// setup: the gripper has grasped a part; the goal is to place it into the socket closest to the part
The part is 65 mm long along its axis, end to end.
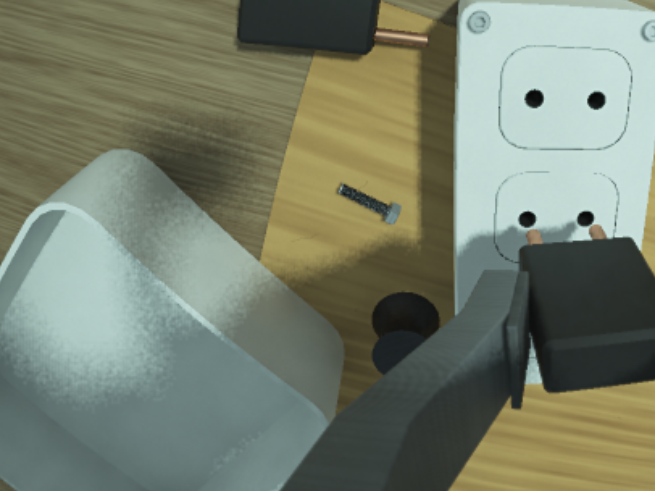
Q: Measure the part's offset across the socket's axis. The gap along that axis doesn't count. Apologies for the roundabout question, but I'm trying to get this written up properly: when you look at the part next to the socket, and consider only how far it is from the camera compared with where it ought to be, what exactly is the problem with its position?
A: It's too close to the camera
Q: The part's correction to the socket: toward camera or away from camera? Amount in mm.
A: Away from camera, 2 mm.
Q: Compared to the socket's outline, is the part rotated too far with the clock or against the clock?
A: against
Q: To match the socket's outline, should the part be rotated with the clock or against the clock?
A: with
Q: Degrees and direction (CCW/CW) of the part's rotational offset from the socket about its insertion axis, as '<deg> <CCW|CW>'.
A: 4 CCW
